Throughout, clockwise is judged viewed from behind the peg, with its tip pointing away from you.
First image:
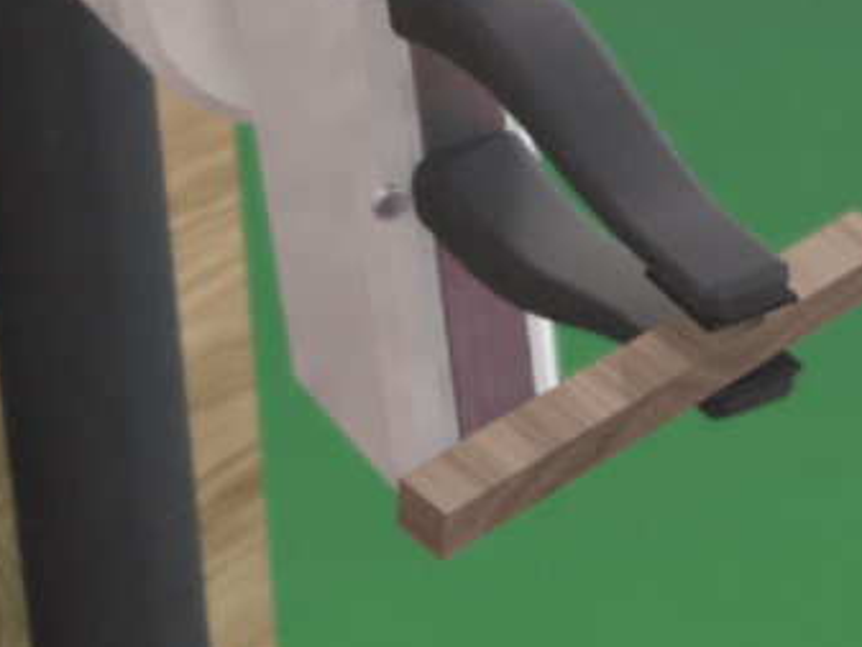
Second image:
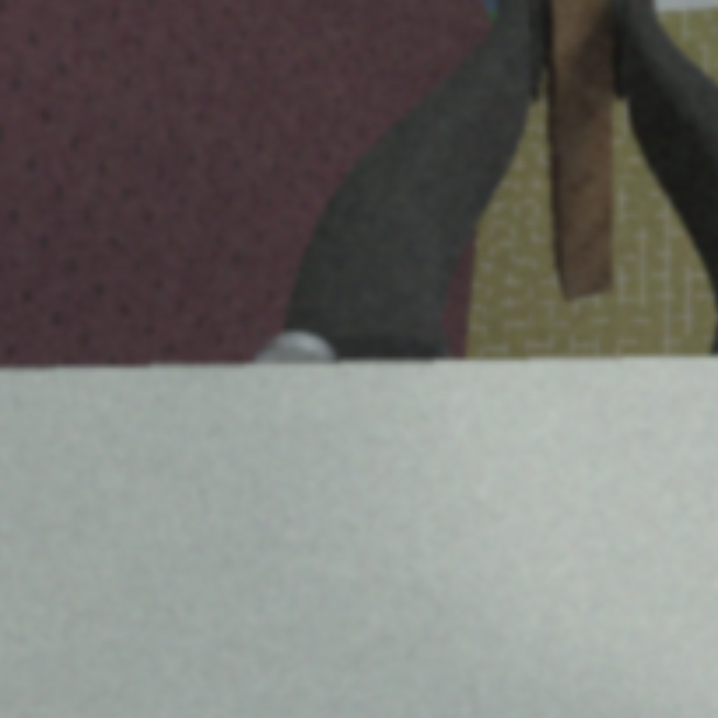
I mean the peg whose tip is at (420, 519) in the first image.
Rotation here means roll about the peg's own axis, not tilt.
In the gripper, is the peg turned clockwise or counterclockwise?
counterclockwise
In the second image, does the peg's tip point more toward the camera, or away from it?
away
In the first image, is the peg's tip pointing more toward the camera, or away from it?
toward
